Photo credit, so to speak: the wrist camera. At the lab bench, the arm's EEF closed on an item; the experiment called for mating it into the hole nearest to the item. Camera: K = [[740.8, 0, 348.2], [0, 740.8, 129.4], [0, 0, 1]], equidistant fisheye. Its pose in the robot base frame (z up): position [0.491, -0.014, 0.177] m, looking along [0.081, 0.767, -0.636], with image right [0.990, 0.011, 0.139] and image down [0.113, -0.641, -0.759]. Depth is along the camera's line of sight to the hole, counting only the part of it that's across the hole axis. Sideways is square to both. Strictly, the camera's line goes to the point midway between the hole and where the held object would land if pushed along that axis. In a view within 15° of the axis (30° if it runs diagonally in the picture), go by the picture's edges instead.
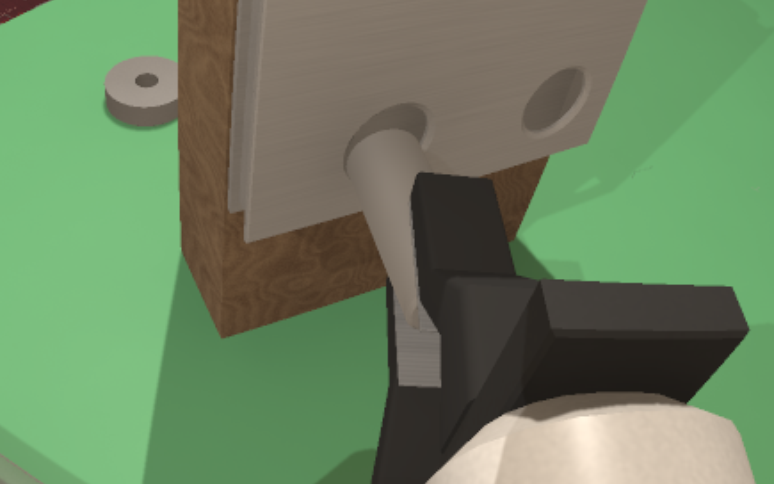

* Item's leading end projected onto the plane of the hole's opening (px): [376, 147]
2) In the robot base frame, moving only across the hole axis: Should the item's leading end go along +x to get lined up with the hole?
Yes
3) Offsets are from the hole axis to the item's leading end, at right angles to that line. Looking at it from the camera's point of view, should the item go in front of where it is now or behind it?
behind
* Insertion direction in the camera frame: [-0.46, -0.62, 0.64]
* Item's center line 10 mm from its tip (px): [397, 189]
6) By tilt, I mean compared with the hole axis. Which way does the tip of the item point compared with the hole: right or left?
Right
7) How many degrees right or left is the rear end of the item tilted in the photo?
9.2° left.
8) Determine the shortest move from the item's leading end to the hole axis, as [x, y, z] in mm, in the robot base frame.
[3.3, 1.7, -0.3]
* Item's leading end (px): [382, 156]
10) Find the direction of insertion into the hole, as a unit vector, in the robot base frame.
[-0.47, 0.88, 0.00]
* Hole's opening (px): [390, 145]
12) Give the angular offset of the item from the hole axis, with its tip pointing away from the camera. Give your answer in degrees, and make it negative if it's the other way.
7.4
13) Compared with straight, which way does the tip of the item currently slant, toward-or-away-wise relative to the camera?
Away from the camera
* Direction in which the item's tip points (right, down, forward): [-0.27, -0.64, 0.72]
